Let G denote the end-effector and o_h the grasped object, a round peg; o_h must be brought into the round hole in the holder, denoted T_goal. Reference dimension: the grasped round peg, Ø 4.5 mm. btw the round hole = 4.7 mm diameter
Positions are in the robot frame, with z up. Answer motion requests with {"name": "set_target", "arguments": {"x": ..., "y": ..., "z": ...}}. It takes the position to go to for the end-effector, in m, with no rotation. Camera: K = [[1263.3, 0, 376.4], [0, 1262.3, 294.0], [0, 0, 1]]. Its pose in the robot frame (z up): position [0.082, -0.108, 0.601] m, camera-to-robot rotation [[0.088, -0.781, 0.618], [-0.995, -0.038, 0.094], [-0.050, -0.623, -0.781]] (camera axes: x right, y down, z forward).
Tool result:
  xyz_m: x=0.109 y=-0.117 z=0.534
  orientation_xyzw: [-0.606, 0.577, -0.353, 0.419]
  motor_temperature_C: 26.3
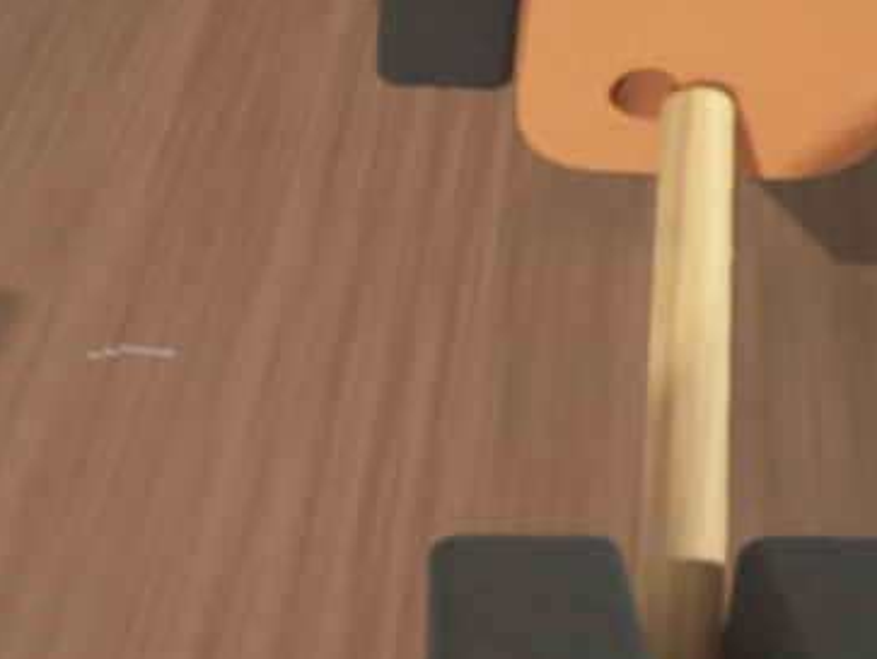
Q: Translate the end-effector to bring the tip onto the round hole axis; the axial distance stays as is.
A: {"name": "set_target", "arguments": {"x": 0.109, "y": -0.114, "z": 0.534}}

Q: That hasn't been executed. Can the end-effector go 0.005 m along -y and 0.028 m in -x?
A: {"name": "set_target", "arguments": {"x": 0.081, "y": -0.122, "z": 0.534}}
